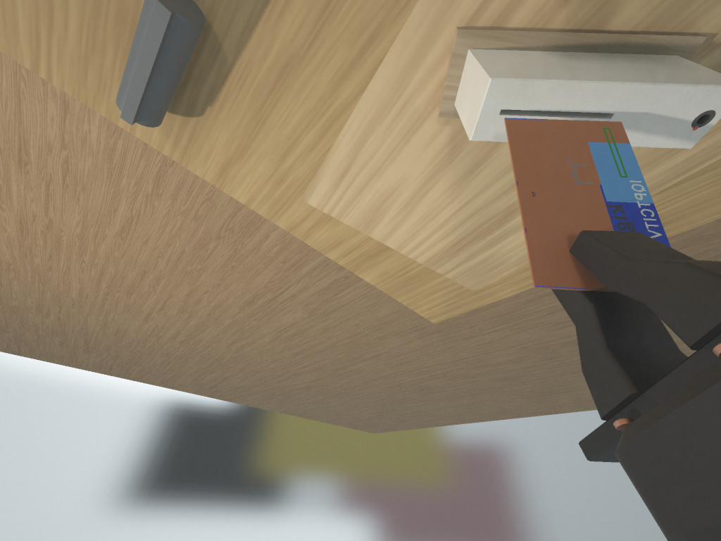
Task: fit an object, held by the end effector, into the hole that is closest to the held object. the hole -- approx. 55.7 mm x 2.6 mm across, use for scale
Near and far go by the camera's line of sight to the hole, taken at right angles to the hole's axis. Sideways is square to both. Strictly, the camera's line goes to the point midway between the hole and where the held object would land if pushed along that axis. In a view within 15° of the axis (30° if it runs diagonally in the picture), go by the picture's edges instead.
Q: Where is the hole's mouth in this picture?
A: [556, 114]

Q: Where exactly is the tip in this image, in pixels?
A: [562, 120]

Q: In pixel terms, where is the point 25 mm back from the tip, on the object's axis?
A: [573, 160]

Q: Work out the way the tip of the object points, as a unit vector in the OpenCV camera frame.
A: [0.07, -0.93, 0.37]

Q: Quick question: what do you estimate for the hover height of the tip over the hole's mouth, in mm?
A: 9 mm

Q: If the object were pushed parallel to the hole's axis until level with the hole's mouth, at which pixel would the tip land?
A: [554, 112]

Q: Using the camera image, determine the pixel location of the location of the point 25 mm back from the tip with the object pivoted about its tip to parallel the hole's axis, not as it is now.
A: [586, 145]

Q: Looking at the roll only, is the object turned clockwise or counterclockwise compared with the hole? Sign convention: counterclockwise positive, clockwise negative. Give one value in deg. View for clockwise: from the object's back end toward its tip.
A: 1

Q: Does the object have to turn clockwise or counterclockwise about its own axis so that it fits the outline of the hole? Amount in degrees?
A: clockwise, 1°

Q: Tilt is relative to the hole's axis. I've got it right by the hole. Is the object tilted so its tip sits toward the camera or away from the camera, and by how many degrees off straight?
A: Tip toward the camera, 8°

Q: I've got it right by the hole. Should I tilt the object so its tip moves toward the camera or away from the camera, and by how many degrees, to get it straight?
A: Tip away from the camera, 8°

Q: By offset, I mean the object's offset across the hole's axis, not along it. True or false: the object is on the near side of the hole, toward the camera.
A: True

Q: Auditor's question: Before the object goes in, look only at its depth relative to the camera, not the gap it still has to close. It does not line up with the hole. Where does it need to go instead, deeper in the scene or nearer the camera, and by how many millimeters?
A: Deeper in the scene, 2 mm

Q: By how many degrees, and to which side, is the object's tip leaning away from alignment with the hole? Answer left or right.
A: 15 degrees, right

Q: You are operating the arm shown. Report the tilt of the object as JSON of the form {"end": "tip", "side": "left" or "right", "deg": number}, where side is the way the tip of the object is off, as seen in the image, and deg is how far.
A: {"end": "tip", "side": "right", "deg": 15}
